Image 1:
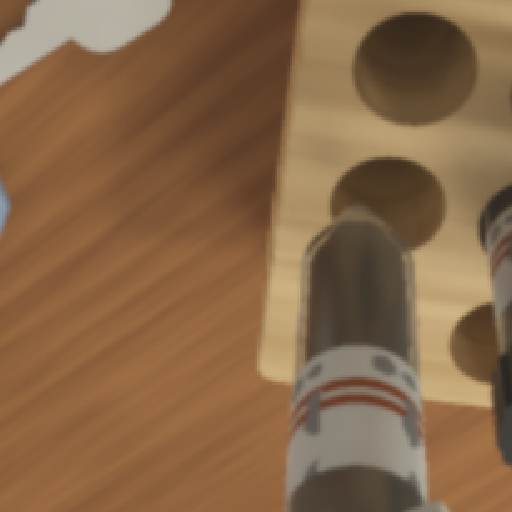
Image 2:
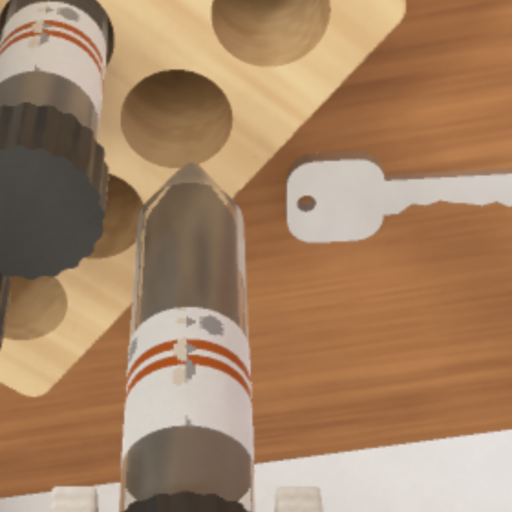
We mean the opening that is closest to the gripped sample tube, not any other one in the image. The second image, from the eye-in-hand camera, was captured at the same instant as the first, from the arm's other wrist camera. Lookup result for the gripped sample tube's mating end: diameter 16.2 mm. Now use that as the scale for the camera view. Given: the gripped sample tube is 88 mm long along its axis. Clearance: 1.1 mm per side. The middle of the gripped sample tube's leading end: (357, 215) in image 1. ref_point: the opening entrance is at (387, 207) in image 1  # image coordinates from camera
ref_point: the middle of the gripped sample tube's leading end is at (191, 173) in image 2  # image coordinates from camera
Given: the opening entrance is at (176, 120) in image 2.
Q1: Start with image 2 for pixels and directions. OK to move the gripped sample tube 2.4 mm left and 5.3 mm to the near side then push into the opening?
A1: Yes. It's already straight, so go ahead.
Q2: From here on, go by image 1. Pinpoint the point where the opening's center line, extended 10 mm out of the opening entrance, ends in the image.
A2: (389, 243)
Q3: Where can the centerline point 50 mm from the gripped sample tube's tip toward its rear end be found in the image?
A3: (356, 430)
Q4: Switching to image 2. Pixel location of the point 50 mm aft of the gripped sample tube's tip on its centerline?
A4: (188, 386)
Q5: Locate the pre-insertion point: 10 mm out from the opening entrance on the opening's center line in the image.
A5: (176, 152)
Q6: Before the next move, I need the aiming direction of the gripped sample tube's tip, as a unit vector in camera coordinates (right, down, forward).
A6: [0.01, -0.65, 0.76]
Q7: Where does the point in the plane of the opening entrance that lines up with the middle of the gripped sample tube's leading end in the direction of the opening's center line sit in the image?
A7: (191, 148)
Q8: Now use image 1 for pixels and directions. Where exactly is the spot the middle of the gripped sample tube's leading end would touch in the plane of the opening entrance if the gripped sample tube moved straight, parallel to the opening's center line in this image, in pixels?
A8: (358, 188)
